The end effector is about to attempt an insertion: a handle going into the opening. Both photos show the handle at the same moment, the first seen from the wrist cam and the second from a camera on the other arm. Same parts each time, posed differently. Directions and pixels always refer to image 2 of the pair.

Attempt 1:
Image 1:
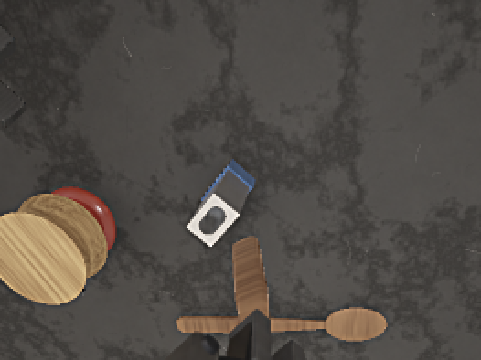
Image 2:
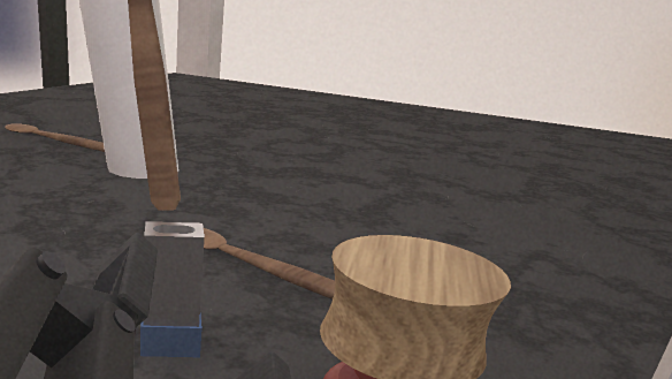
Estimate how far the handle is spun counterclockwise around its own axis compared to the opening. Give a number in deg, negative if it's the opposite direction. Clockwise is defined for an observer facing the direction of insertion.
-27
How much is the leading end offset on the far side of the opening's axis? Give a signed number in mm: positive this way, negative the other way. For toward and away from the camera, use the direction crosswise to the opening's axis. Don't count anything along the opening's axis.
18.4
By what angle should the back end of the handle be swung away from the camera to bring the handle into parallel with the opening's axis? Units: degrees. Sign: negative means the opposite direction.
-7
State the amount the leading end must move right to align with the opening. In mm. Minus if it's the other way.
3.3
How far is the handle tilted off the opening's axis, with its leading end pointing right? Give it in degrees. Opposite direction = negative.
9

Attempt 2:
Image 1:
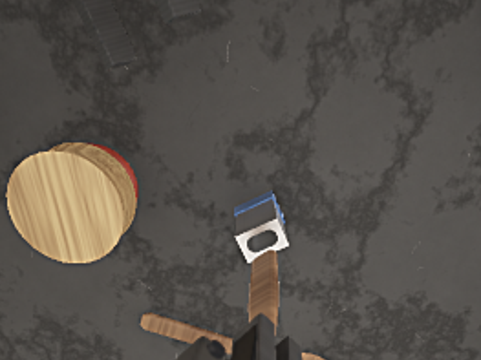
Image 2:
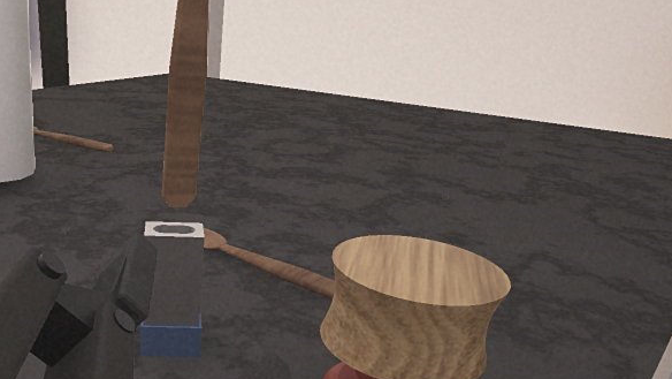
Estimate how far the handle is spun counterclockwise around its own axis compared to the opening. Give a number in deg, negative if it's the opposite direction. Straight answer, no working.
9
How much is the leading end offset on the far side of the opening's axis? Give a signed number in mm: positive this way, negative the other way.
4.9
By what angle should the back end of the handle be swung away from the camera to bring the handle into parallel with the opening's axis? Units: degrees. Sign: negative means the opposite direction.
2
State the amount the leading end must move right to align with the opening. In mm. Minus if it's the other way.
-1.1
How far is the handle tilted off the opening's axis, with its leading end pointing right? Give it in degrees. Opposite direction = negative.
-2

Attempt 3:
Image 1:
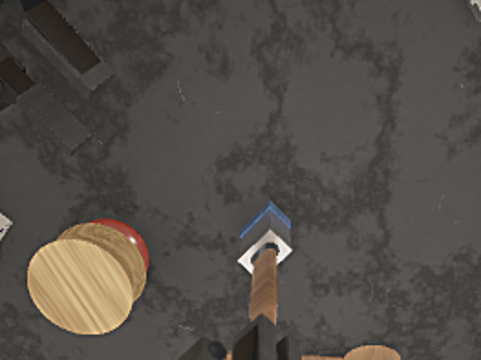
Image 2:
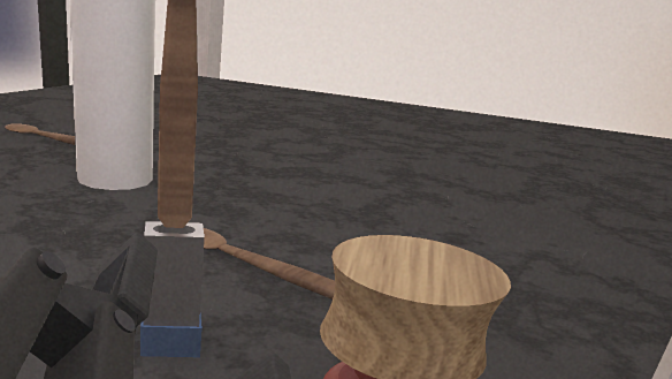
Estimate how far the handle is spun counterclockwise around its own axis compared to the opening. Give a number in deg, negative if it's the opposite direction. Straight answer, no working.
0
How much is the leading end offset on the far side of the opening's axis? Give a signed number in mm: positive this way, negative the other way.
0.0
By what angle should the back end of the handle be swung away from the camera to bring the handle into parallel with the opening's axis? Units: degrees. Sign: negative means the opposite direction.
0
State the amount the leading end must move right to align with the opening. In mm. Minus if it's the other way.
0.0
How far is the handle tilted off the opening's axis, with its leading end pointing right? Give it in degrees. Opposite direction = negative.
0
